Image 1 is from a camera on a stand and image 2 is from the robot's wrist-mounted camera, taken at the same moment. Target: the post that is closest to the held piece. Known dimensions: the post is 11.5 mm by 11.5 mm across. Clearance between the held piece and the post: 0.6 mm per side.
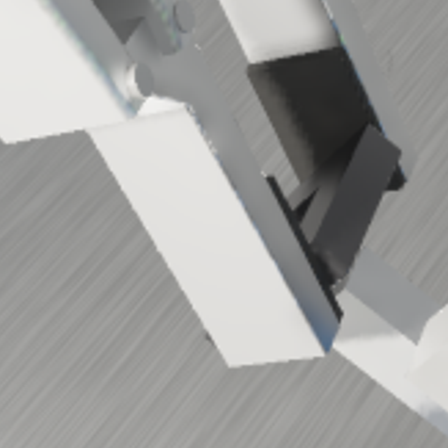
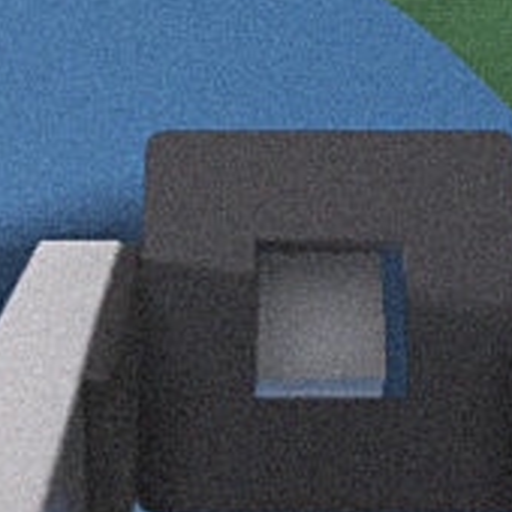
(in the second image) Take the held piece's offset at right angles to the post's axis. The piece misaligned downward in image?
Yes

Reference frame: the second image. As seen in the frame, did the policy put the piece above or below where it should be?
Below

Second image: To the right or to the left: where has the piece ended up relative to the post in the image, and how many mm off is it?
To the right, 1.2 mm

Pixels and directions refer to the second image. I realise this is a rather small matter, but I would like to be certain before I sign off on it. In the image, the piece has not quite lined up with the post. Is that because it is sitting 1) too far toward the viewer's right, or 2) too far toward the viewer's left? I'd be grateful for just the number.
1

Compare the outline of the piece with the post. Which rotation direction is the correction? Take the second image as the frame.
Counterclockwise

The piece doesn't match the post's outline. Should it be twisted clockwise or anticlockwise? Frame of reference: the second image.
anticlockwise

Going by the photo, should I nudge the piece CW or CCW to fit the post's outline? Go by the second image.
Nudge it 2° CCW.
